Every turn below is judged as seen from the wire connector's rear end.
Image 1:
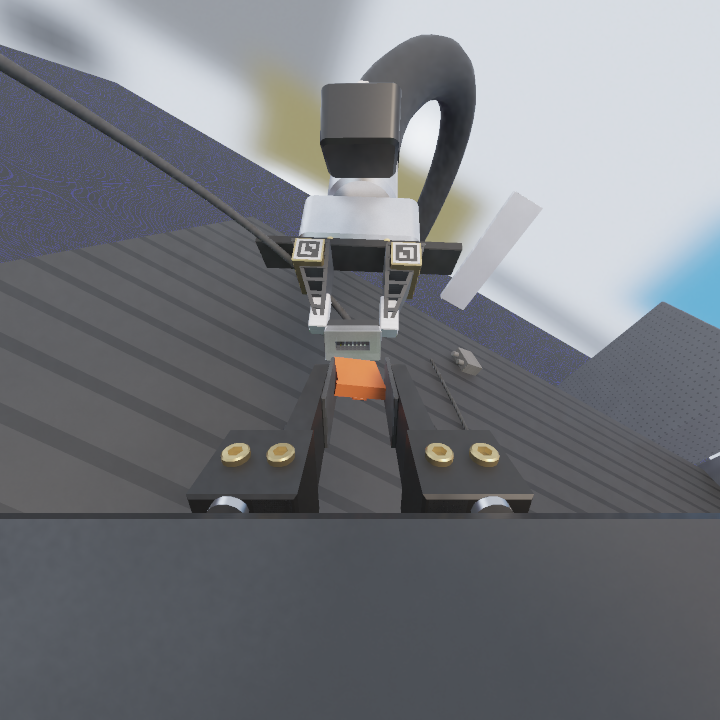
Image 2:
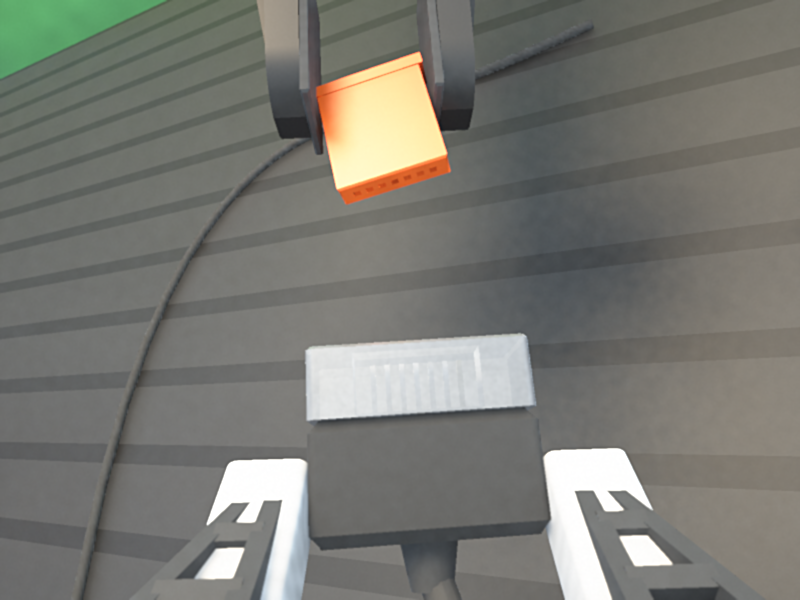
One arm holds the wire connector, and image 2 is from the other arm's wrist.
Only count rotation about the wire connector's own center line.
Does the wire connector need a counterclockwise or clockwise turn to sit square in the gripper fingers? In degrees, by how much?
counterclockwise, 12.2°
